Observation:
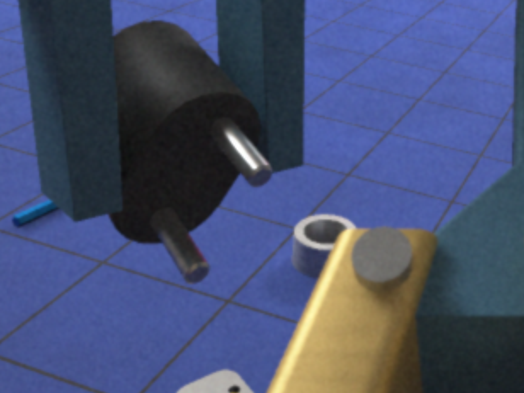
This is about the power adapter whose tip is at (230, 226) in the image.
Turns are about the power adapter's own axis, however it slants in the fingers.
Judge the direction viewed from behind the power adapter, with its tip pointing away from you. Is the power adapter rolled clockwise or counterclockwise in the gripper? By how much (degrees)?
Counterclockwise, 28.3 degrees
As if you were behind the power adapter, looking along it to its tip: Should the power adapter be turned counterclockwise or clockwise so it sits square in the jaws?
Clockwise
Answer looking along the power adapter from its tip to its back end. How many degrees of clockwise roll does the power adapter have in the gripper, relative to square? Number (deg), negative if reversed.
28.3
